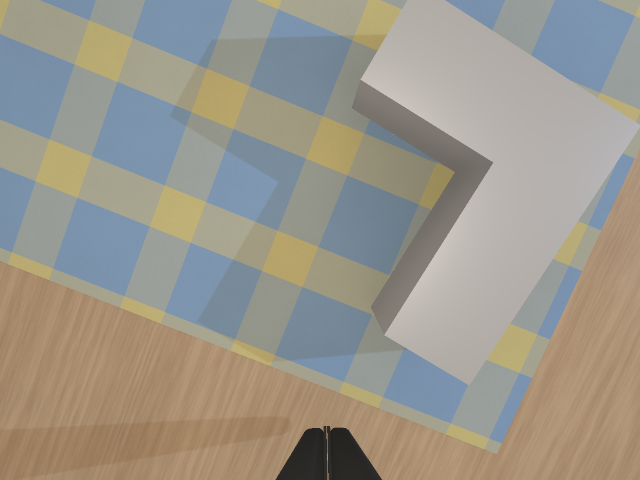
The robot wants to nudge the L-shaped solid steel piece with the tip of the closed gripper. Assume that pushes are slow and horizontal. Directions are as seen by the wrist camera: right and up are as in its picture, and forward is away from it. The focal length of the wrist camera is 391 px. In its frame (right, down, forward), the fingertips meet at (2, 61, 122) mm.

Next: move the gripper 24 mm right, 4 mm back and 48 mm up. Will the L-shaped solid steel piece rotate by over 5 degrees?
No.

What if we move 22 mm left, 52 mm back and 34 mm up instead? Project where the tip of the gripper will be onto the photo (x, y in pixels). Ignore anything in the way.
(210, 389)

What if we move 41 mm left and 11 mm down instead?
(196, 472)

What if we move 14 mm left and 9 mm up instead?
(281, 405)
